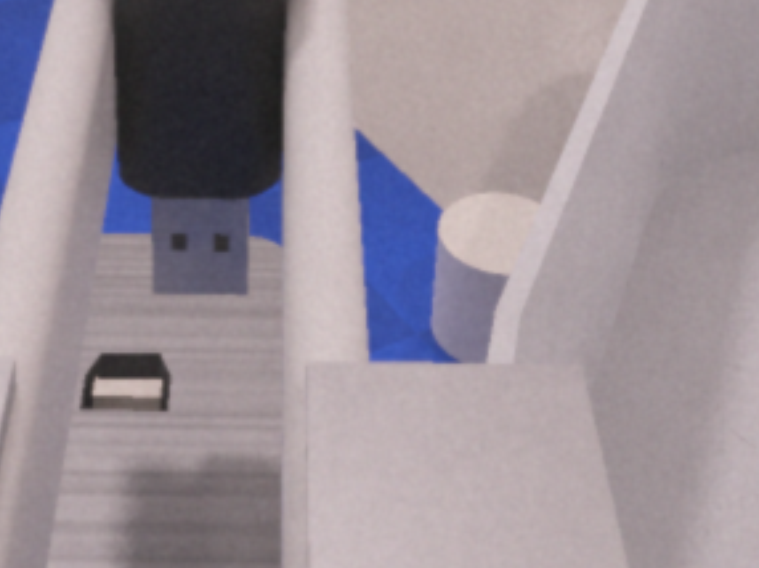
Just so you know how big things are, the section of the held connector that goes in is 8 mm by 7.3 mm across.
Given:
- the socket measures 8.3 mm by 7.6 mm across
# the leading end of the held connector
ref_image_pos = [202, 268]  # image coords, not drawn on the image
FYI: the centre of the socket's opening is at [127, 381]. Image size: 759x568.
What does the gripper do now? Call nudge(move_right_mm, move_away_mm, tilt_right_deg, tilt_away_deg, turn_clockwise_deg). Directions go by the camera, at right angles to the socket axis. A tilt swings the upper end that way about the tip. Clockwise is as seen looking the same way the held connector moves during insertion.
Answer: nudge(-6.9, 7.3, 0, 0, 0)
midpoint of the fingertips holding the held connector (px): [205, 18]
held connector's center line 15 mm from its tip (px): [201, 123]
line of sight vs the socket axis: 47°
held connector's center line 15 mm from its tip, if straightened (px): [202, 123]
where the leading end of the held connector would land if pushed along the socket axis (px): [202, 435]
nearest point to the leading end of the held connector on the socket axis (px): [122, 217]
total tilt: 0°
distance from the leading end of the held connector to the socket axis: 10.0 mm
